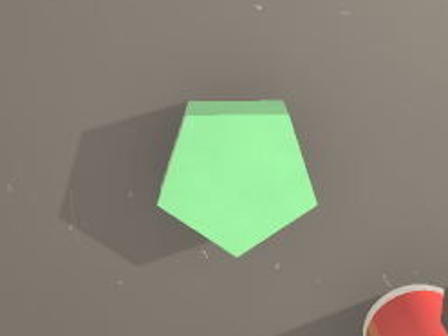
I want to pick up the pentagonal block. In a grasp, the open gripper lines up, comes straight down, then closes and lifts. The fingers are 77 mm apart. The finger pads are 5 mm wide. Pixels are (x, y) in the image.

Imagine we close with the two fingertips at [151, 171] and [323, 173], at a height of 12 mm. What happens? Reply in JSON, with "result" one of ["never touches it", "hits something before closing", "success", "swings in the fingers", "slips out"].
{"result": "success"}
